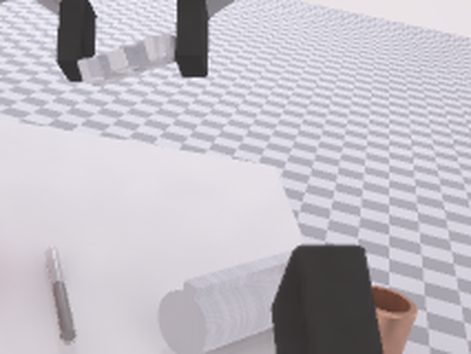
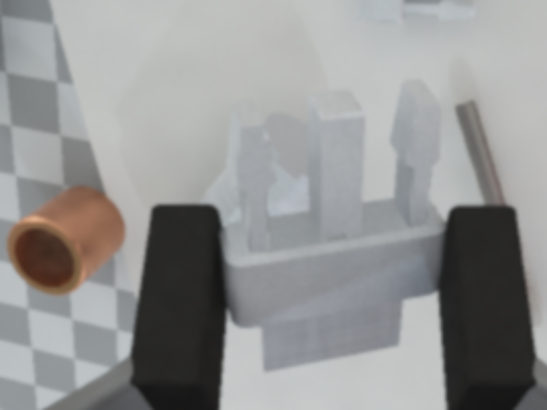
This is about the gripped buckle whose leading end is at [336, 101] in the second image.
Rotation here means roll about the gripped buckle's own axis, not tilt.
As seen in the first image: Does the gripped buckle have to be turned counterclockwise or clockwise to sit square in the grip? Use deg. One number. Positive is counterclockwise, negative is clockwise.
-15
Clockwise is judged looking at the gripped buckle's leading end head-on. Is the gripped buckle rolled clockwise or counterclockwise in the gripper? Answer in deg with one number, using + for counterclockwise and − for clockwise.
15
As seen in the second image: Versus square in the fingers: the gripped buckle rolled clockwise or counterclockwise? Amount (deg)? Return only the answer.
Counterclockwise, 15°
